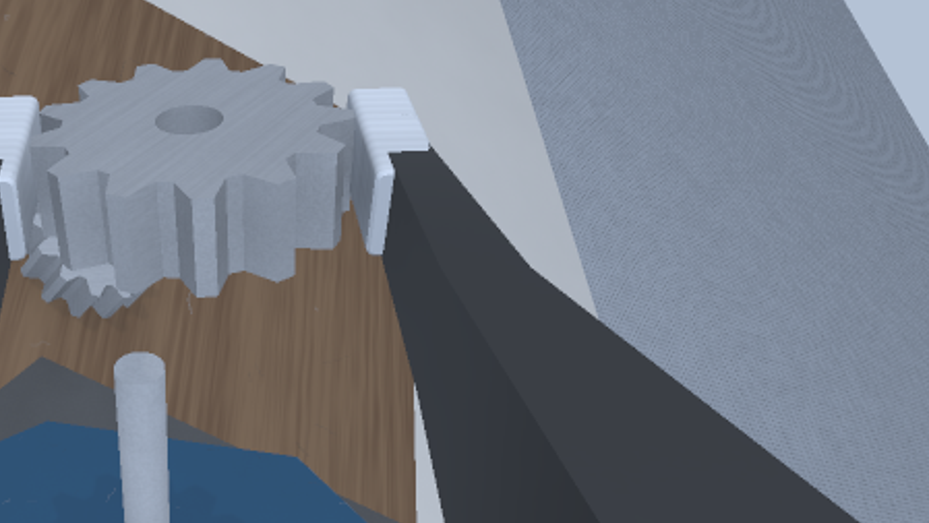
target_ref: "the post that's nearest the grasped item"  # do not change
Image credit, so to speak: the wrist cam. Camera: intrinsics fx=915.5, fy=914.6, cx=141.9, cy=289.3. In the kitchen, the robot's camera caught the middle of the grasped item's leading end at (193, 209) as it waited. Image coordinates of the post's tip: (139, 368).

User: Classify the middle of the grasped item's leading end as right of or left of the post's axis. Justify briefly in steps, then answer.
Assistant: Leading end at (193, 209), post at (139, 368)
Gap along the axis ≈ 35.7 mm
Pushed straight on, it lands at (195, 376)
Its miss has a component of 55.5 px right
Scale that way ≈ 5.33 px/mm
Offset = 55.5 / 5.33 = 10.4 mm
Answer: Right

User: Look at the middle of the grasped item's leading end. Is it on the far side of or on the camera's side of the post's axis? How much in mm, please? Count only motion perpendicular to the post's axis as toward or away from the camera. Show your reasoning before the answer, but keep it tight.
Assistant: Leading end at (193, 209), post at (139, 368)
Gap along the axis ≈ 35.7 mm
Pushed straight on, it lands at (195, 376)
Its miss has a component of 9.7 px towards the camera
Scale that way ≈ 3.44 px/mm
Offset = 9.7 / 3.44 = 2.8 mm
Answer: Camera's side, 2.8 mm

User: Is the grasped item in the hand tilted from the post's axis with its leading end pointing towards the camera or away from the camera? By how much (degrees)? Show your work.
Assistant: If it were straight, the grasped item would be seen about 60° from end-on
It's seen about 60° from end-on
Its back end leans 60 - 60 = 0°
Answer: 0 deg
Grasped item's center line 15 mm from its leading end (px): (189, 125)
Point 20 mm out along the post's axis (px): (134, 280)
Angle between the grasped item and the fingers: 92 deg
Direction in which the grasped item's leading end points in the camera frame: [0.08, 0.82, 0.57]
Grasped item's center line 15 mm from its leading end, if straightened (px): (193, 124)
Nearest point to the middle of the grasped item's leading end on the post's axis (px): (130, 202)
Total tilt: 2 deg
